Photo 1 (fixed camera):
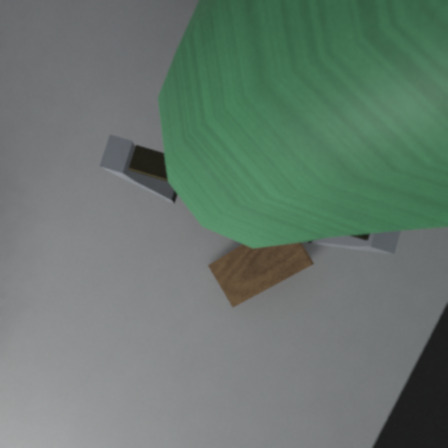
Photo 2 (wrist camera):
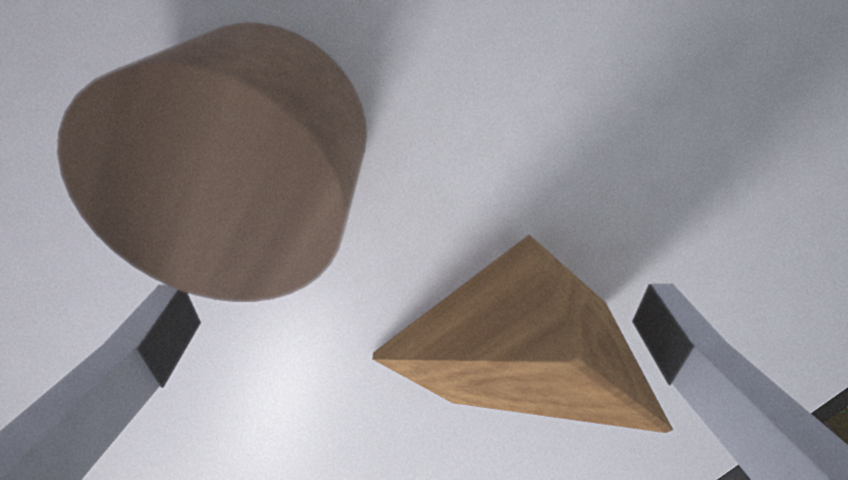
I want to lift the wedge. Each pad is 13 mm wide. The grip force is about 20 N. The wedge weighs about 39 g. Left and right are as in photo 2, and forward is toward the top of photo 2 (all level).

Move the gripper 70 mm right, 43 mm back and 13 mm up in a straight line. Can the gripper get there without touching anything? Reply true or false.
true
